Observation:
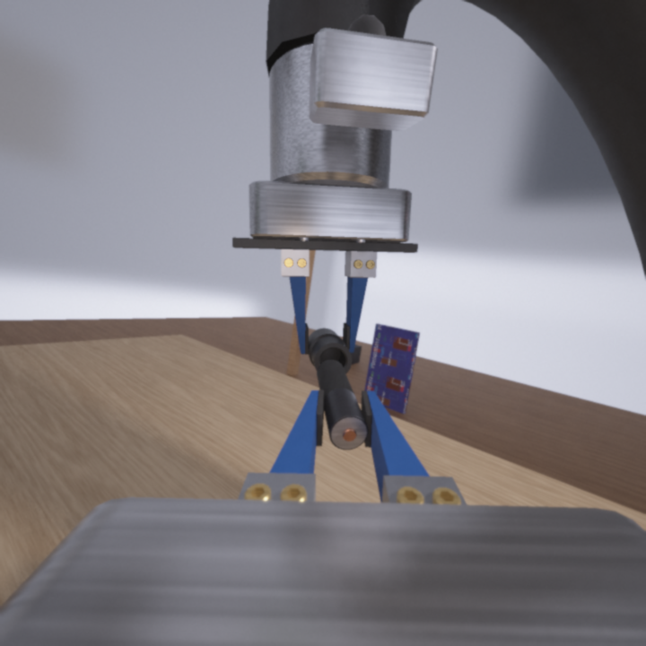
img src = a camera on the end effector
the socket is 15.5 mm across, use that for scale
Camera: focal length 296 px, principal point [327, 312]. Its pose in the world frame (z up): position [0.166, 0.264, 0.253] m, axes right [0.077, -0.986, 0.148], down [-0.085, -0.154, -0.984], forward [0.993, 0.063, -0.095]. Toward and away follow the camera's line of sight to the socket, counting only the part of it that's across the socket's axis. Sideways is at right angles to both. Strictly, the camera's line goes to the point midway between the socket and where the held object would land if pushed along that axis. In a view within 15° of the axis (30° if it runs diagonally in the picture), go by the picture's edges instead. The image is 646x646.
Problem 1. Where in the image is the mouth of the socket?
[333, 361]
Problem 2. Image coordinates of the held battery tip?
[330, 372]
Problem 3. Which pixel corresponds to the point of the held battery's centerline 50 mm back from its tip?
[349, 433]
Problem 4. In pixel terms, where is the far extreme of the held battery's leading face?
[336, 382]
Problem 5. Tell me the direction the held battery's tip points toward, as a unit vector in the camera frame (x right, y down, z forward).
[-0.12, -0.25, 0.96]
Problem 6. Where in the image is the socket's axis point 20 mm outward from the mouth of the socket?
[339, 372]
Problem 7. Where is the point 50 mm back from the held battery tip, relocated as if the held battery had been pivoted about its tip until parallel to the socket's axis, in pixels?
[352, 416]
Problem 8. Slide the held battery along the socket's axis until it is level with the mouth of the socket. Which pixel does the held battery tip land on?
[324, 360]
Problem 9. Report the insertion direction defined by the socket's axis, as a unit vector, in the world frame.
[0.98, 0.22, 0.00]
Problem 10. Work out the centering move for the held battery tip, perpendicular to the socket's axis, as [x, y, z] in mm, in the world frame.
[1.1, -5.0, 0.2]
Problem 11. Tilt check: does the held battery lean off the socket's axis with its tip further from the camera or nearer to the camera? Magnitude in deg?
Nearer, 6°
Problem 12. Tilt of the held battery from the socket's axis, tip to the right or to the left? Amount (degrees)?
Right, 4°
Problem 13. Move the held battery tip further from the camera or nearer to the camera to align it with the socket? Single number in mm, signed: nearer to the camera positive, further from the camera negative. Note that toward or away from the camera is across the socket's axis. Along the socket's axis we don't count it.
-2.9
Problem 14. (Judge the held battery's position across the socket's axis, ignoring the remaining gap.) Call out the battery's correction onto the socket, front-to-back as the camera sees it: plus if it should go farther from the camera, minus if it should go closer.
+2.9 mm
